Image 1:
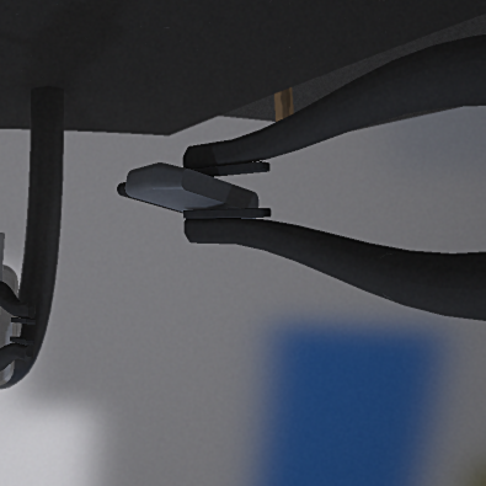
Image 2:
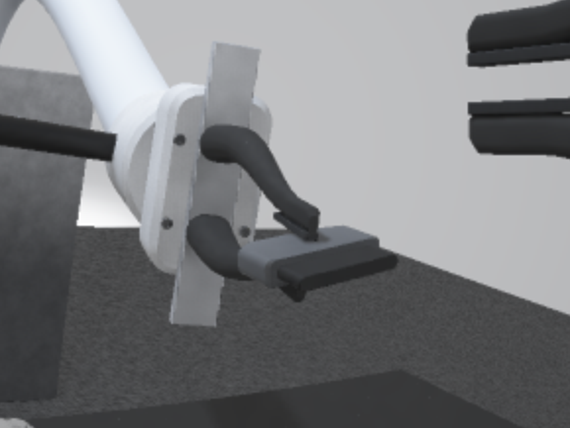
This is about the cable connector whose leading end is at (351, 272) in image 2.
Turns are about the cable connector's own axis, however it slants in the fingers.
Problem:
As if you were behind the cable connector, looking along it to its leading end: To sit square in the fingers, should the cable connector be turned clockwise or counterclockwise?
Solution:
Counterclockwise
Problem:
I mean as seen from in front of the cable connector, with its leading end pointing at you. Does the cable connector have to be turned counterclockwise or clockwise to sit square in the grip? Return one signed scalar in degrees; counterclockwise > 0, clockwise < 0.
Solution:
-13
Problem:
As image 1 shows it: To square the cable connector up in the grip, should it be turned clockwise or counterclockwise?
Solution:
Counterclockwise
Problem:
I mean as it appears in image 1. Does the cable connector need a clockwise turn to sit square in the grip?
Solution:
No
